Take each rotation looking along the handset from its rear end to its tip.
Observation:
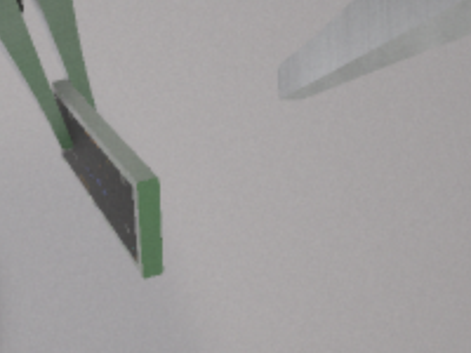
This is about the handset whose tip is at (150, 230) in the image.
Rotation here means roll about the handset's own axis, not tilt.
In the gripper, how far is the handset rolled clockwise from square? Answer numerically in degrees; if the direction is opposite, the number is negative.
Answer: -7
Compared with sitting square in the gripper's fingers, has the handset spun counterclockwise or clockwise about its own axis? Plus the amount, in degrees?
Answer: 7° counterclockwise
